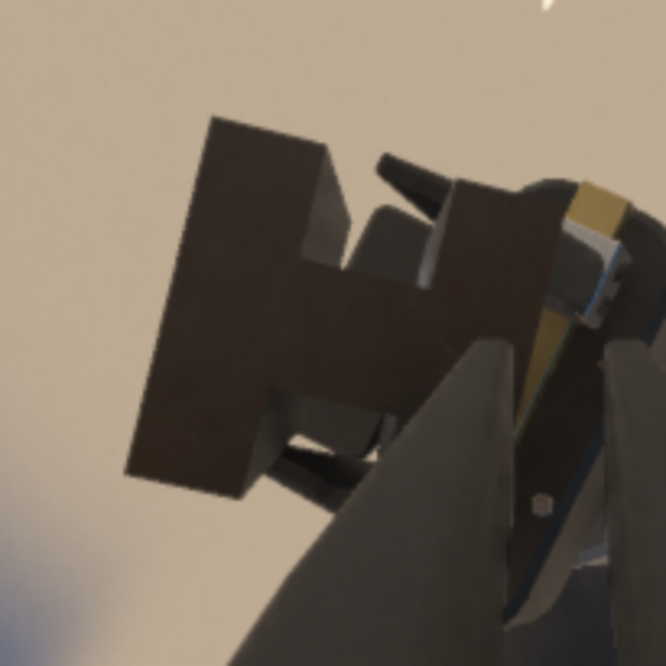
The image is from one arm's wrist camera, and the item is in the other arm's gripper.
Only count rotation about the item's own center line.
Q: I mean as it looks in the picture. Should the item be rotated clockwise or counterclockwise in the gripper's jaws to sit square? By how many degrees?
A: 13.0° clockwise
